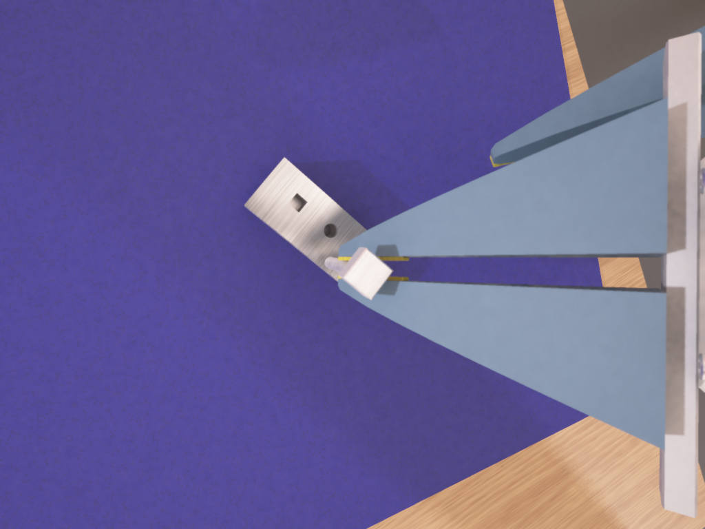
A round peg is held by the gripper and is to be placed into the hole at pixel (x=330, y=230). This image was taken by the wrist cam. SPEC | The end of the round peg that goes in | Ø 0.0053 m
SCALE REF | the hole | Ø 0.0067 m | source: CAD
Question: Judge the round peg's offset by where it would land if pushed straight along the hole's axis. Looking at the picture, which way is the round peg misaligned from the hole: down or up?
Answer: Down

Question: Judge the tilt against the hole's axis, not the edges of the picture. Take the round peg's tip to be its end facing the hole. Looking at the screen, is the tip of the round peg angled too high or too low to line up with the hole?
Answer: Too low

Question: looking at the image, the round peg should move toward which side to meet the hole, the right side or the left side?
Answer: the right side

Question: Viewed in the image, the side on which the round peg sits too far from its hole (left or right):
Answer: Left
